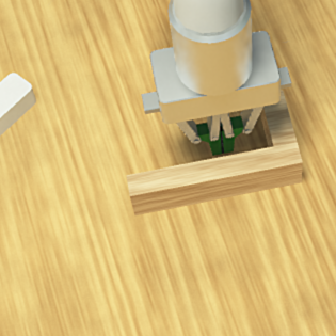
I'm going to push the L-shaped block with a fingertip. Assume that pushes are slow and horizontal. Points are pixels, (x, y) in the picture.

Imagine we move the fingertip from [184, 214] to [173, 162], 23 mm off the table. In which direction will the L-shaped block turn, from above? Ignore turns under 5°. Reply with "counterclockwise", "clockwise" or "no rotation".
clockwise
